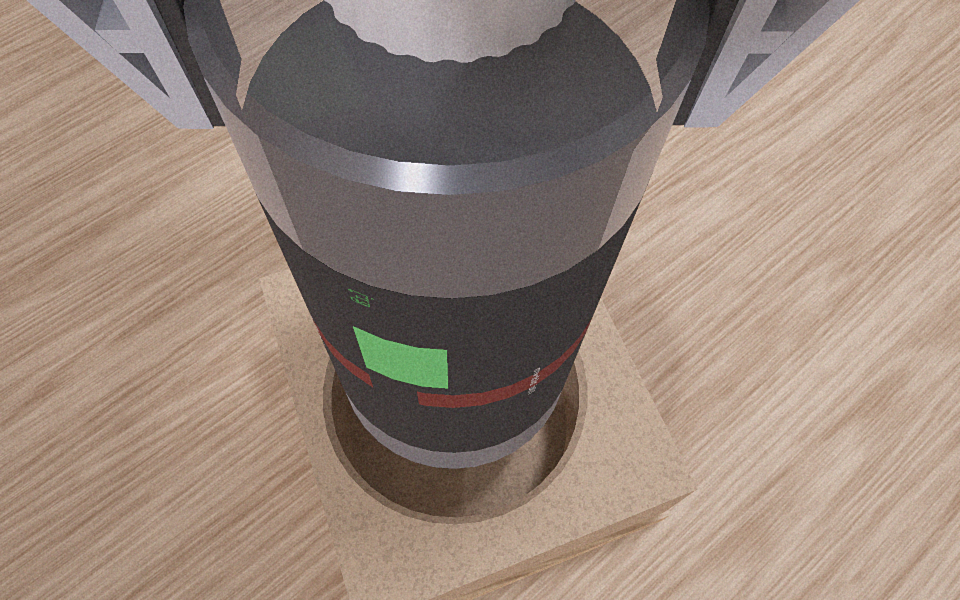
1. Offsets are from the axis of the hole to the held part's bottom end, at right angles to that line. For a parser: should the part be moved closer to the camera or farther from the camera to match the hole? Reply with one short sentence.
It should be moved closer to the camera.

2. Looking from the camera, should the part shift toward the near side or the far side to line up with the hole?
Near side

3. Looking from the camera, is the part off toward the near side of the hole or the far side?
Far side

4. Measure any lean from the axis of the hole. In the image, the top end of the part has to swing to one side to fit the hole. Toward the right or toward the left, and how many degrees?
Toward the left, 2°

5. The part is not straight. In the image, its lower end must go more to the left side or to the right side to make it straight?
right
